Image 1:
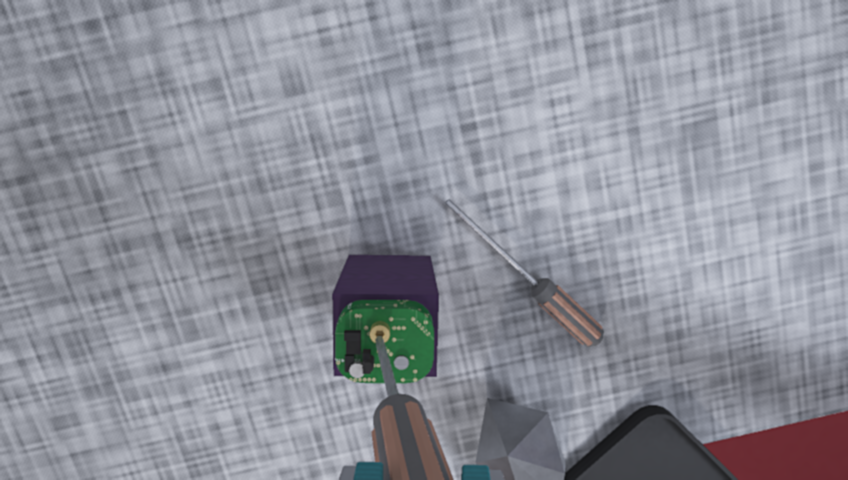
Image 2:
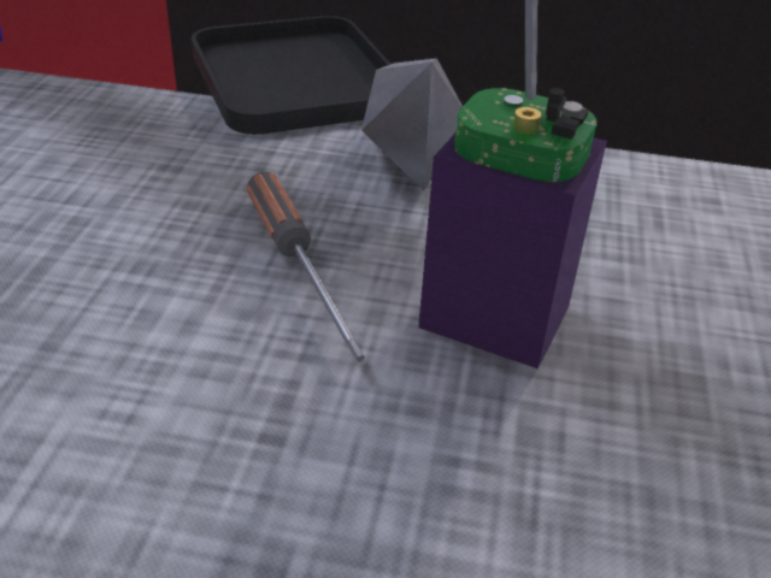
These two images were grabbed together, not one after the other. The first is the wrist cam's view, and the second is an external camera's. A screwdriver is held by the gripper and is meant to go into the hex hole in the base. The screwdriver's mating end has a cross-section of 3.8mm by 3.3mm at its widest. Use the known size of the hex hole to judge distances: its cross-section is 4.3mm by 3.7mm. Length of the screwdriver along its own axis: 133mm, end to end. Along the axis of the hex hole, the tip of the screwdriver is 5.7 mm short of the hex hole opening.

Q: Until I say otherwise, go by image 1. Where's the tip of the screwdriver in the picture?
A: (379, 339)

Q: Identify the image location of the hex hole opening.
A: (379, 334)

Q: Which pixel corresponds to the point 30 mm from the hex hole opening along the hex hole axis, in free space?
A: (376, 363)

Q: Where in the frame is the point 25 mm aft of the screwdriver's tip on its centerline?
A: (383, 357)

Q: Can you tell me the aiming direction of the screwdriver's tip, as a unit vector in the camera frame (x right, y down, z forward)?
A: [-0.16, -0.11, 0.98]

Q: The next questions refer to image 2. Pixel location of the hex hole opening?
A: (528, 113)

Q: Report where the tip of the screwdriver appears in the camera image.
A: (530, 97)

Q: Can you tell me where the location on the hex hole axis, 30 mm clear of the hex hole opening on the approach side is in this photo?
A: (542, 26)

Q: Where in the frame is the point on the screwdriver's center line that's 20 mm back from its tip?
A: (531, 41)

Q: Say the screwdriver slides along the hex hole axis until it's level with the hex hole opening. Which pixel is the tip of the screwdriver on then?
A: (528, 113)

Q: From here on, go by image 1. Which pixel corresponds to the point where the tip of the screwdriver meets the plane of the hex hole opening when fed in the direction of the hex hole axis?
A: (379, 334)

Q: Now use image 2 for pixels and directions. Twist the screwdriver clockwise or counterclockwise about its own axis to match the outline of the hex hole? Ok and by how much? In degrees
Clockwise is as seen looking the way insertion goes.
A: Unclear from this view: probably between 23° clockwise and 7° counterclockwise. I'd look again from closer, or from another side.

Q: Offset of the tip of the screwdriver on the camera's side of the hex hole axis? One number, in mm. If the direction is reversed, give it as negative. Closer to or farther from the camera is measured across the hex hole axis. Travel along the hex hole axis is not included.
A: 0

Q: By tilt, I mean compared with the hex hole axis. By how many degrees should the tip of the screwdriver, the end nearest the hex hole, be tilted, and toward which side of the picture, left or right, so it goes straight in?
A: 8° to the left

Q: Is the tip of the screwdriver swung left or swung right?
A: It's swung right.

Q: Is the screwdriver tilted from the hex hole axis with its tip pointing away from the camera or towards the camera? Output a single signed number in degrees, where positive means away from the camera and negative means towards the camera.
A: 4

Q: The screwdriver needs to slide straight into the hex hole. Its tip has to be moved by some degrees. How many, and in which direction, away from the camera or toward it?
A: 4 degrees, toward the camera.
